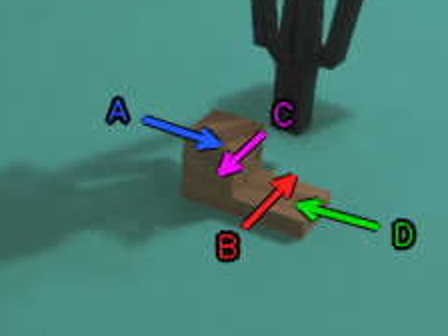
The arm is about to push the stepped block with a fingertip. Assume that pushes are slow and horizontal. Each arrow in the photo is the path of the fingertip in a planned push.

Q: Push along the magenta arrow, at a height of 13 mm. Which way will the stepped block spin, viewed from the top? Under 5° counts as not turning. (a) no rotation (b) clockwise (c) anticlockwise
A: c
